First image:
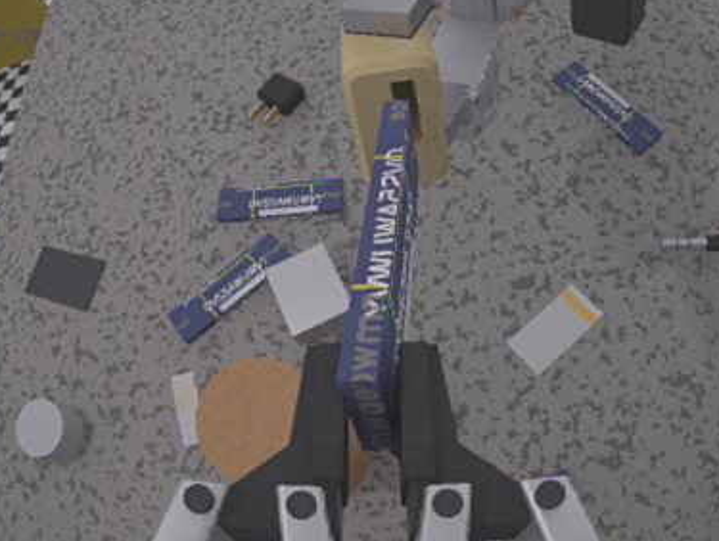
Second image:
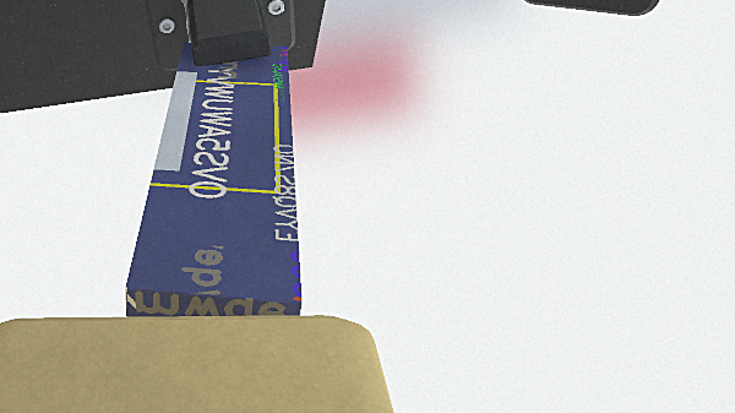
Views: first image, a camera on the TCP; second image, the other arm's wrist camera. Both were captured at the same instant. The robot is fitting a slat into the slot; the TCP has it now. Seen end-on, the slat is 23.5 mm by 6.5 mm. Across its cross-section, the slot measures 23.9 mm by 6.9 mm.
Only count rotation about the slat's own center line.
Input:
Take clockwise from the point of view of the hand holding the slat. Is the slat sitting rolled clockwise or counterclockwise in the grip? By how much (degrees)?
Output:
Counterclockwise, 9 degrees
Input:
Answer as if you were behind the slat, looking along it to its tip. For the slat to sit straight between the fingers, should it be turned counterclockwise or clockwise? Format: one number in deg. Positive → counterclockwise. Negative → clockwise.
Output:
-9
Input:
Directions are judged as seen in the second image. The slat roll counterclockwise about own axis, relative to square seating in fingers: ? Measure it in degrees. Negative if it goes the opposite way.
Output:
-9
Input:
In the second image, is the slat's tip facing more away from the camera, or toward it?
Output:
Toward
